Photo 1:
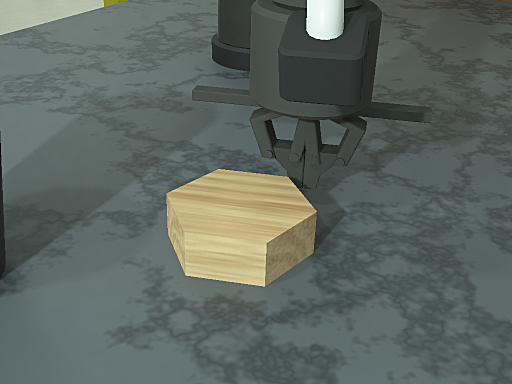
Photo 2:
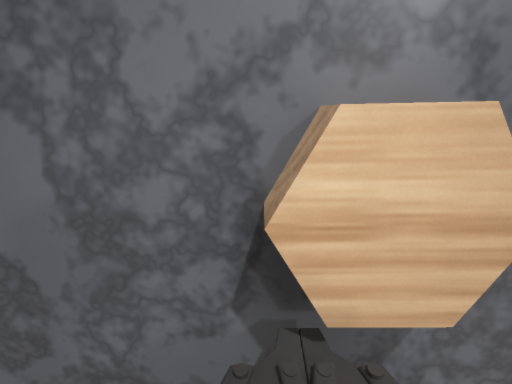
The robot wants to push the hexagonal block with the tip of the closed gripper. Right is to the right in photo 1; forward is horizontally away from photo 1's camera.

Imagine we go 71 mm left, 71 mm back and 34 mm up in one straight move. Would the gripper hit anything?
Yes
